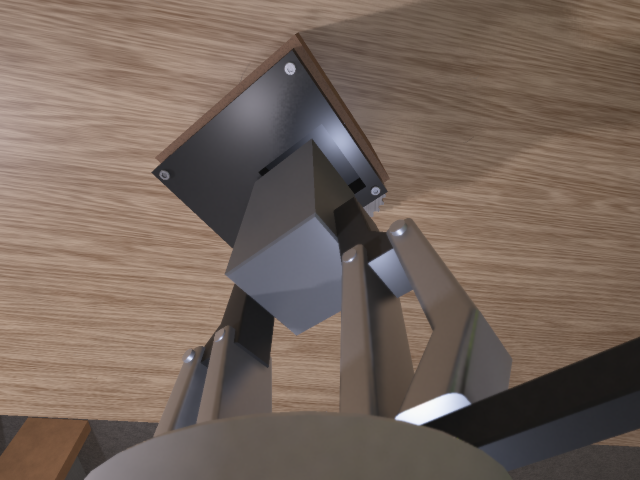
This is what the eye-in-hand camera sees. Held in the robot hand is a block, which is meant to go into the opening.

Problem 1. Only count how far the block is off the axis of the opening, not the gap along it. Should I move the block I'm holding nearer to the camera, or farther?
I should move it nearer.

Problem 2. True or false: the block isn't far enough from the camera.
False

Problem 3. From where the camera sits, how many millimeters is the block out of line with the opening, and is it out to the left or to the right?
5 mm, to the left
